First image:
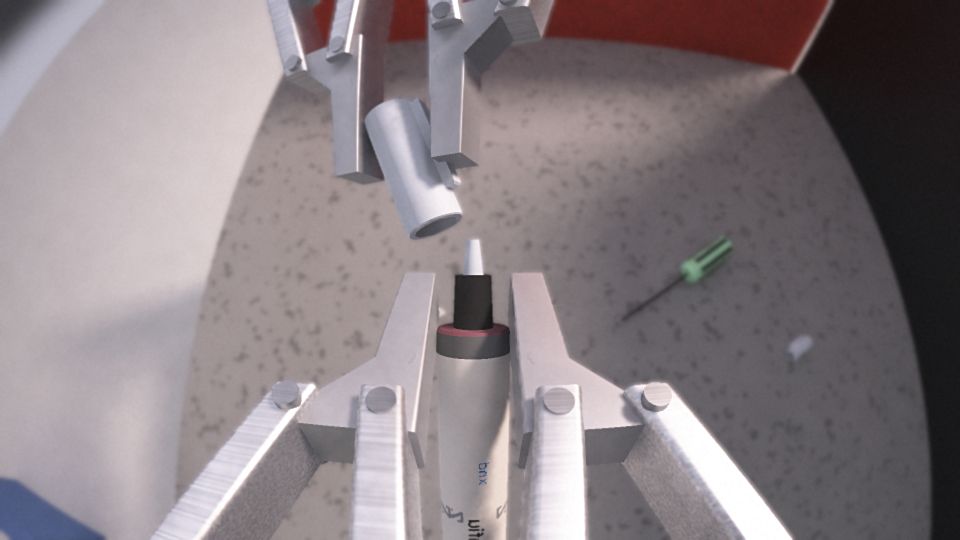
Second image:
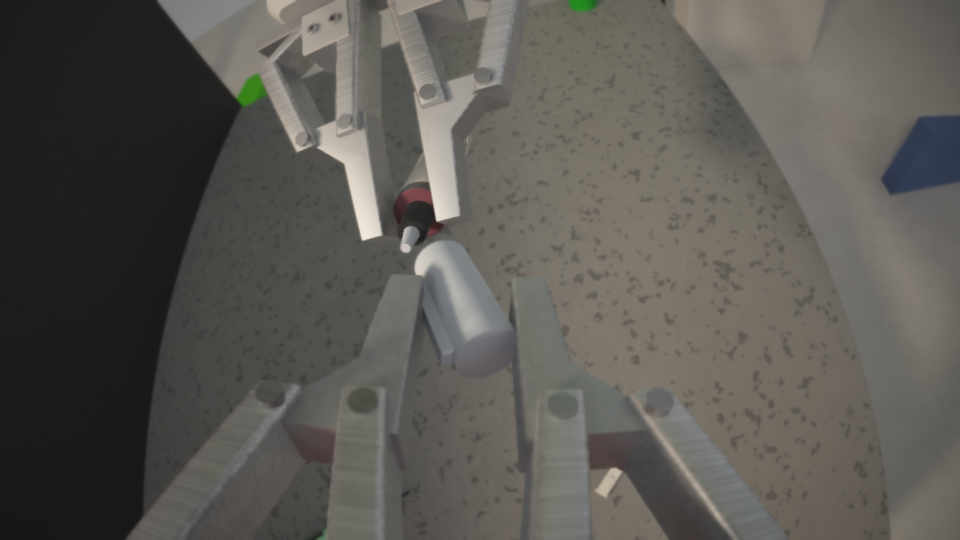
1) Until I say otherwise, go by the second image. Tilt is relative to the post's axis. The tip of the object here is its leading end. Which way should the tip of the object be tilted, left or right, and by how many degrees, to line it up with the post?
Right, 24.2 degrees
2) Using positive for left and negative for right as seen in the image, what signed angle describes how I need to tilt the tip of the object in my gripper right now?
-24.2°
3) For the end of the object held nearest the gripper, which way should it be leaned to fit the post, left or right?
left
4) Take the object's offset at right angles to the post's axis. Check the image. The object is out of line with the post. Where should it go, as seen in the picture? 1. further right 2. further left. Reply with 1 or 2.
2
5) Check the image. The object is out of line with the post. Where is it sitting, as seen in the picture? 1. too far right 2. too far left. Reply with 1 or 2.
1
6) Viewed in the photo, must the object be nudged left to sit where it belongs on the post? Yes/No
Yes
